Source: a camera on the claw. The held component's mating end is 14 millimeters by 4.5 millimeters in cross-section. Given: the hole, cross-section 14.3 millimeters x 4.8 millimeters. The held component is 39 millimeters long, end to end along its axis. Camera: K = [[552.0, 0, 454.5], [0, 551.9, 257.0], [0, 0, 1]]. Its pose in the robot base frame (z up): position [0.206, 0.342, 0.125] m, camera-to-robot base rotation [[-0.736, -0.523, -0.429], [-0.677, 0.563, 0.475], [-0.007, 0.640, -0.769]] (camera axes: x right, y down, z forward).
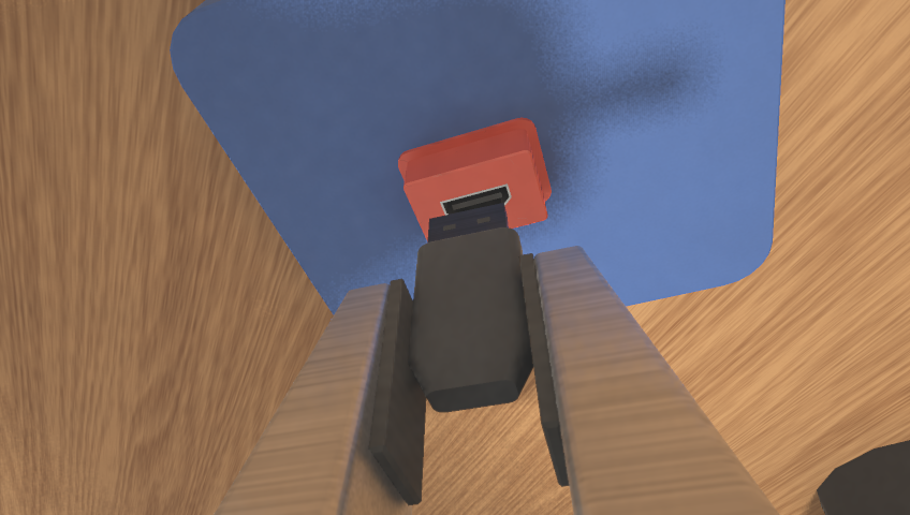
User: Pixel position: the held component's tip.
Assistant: [469, 219]

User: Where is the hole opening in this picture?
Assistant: [476, 203]

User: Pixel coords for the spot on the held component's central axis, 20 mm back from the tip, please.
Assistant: [470, 294]

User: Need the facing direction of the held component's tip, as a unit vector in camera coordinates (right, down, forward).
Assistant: [0.01, -0.64, 0.77]

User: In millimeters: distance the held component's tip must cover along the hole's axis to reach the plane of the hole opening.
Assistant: 17.6 mm

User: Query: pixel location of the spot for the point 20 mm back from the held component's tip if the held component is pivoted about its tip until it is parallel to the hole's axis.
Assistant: [470, 294]

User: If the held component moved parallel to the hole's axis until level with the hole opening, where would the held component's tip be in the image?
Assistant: [468, 170]

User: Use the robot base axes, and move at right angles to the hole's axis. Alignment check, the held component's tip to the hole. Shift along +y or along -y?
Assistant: +y

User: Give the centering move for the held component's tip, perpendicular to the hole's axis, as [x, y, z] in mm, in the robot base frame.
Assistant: [-7.2, 4.7, 0.0]

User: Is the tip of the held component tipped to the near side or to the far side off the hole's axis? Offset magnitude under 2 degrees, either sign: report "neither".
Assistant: neither

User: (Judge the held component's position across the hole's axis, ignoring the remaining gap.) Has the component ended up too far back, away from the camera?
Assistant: No

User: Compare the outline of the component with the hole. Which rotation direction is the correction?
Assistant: Counterclockwise

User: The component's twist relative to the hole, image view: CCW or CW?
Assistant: CW

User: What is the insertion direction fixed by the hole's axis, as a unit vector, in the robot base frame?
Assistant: [0.00, 0.00, -1.00]
